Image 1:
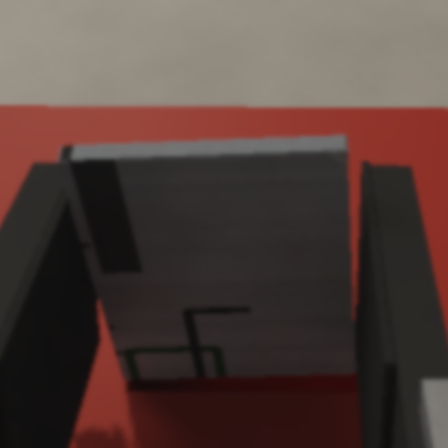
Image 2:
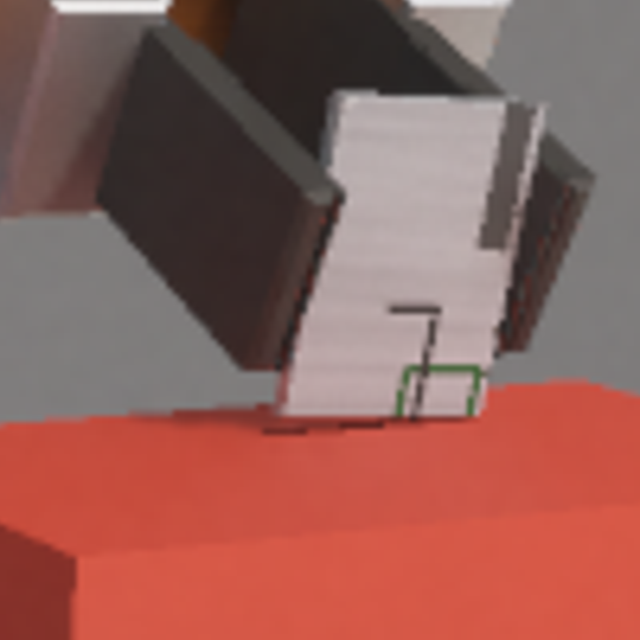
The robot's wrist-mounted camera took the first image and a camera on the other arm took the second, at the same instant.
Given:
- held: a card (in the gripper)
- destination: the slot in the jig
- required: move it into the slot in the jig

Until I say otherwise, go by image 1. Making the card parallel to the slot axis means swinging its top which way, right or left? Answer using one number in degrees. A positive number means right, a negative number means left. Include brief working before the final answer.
Leading end at (239, 368)
30 mm back along its center line: (205, 164)
If it were straight, that would be at (226, 188)
The difference has a component of 20.2 px left
At about 12.12 px/mm, that's 20.2 / 12.12 = 1.7 mm
Its top leans asin(1.7 / 30) = 3° that way, so its leading end points right
=> +3
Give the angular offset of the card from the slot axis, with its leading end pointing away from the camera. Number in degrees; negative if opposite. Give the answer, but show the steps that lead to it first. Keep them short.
If it were straight, the card would be seen about 29° from end-on
It's seen about 35° from end-on
Its top leans 35 - 29 = 6° away from the camera, so its leading end points toward the camera
=> -6
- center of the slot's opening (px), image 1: (247, 379)
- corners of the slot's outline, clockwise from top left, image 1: (130, 367), (364, 368), (365, 390), (127, 389)
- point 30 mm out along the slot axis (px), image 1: (236, 201)
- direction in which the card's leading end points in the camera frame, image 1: [0.05, 0.72, 0.69]
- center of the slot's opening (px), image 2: (365, 425)
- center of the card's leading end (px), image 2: (376, 416)
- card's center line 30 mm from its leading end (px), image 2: (436, 119)
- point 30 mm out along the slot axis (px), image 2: (392, 125)
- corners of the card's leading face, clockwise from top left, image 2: (271, 413), (467, 413), (479, 418), (283, 419)
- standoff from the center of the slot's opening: 1.0 mm
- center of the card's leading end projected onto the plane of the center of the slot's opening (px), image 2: (375, 426)
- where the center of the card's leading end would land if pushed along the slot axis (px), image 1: (240, 373)
